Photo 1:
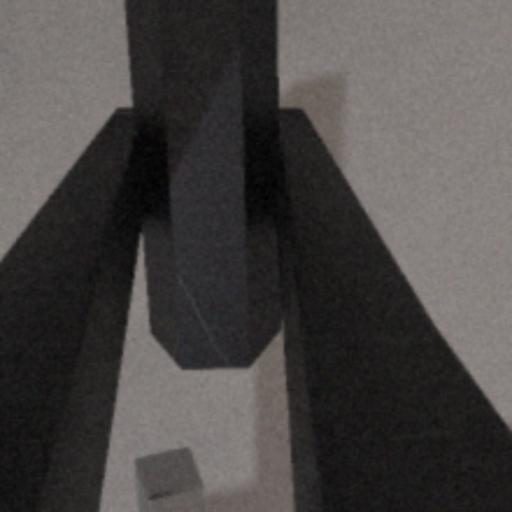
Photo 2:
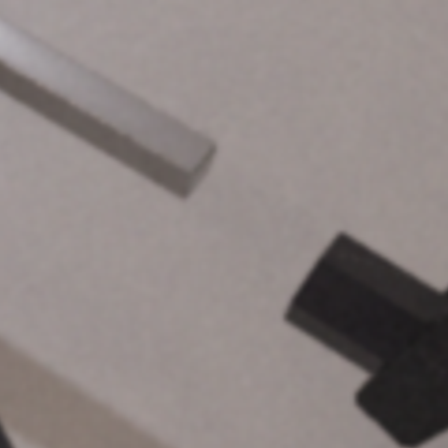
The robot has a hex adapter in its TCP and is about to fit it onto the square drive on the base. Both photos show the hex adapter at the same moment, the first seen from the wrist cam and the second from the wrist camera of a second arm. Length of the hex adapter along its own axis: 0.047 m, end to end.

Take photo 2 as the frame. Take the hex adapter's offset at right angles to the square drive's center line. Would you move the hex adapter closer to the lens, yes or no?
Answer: No
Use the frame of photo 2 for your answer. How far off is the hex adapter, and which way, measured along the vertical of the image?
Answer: 4.0 mm toward the bottom
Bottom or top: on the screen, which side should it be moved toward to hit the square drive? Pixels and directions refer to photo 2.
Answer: top
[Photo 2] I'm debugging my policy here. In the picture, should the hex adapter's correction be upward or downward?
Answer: Upward
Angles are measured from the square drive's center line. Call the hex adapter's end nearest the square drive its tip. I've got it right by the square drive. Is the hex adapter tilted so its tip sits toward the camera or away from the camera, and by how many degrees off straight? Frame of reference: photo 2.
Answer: Tip toward the camera, 2°
